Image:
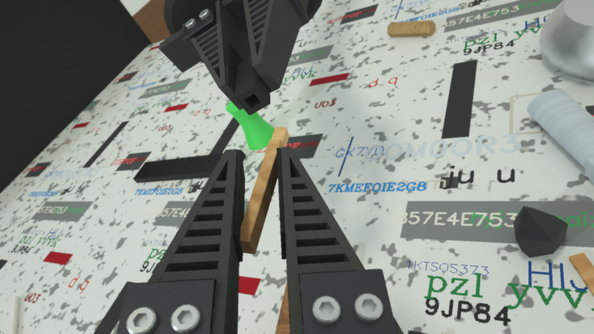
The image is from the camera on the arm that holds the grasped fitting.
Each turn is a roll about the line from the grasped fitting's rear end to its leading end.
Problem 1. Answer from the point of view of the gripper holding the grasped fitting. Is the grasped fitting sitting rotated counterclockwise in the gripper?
yes
